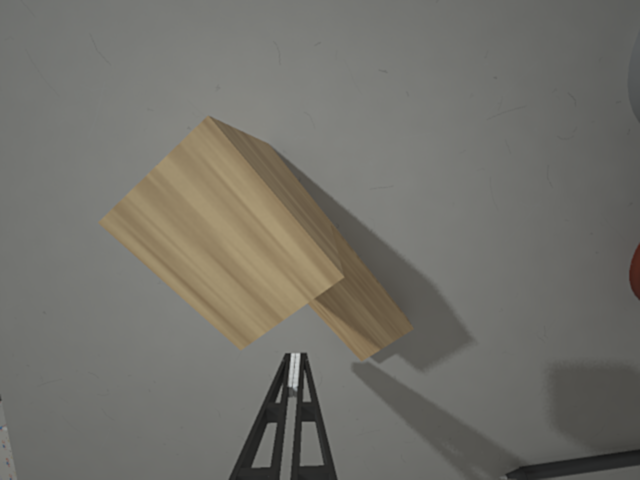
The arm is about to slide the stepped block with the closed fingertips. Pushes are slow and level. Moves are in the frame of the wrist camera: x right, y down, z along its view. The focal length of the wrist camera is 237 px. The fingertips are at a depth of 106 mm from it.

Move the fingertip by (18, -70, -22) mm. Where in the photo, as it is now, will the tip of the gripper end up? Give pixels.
(342, 192)

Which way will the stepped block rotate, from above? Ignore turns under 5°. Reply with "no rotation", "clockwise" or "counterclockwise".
counterclockwise
